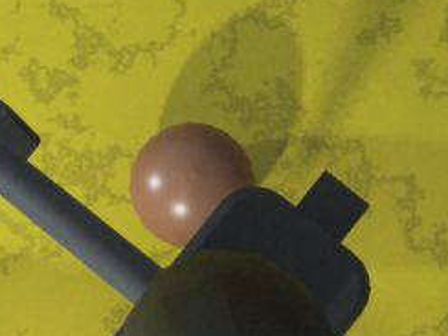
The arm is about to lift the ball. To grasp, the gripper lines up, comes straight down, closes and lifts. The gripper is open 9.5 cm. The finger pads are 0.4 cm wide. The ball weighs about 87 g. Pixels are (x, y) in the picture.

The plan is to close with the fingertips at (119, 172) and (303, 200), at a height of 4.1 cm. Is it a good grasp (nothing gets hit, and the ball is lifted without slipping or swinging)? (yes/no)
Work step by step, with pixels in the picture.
Way in: clear.
The fingers overlap it by 2.5 cm from their tips.
Width at the pads: 6.2 cm
Once gripped, the pads press on it about 10° from head-on.
Weight: about 87 g
Center of mass: (192, 186), 0.0 cm horizontally from the middle of where it's gripped
The pads can hold that.
Answer: yes
